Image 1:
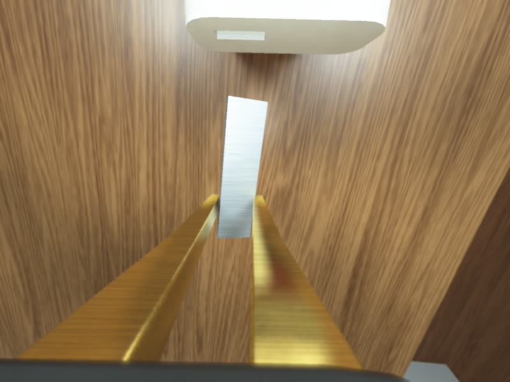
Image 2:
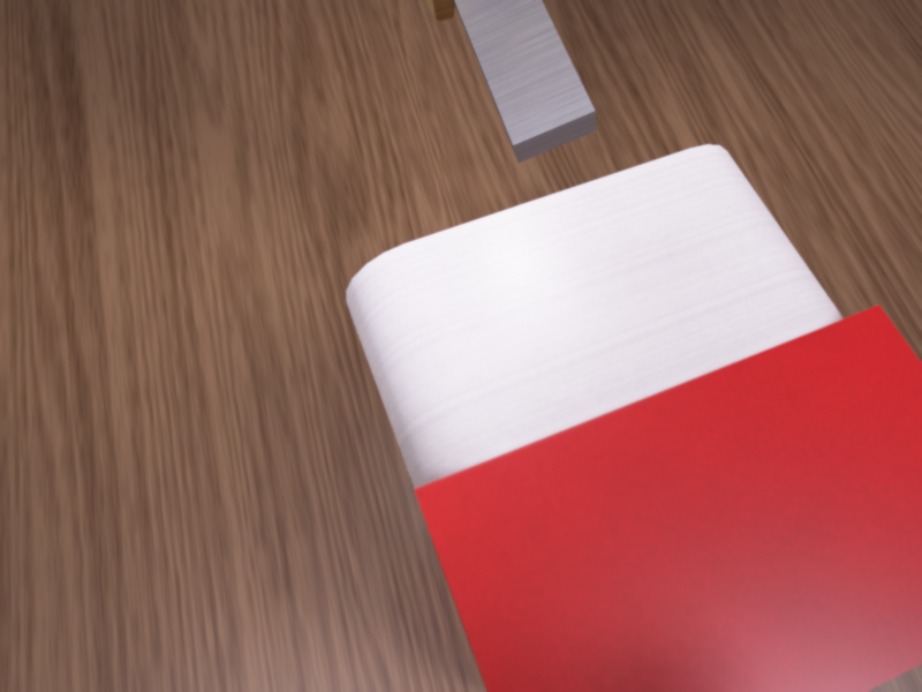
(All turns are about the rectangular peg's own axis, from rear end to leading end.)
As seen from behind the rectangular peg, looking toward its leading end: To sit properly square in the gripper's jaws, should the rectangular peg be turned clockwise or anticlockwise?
anticlockwise

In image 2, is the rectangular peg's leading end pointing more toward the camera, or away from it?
toward

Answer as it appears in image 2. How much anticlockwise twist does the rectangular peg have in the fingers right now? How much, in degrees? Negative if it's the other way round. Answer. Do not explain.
16

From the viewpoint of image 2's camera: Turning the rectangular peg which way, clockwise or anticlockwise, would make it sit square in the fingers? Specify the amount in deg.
clockwise, 16°
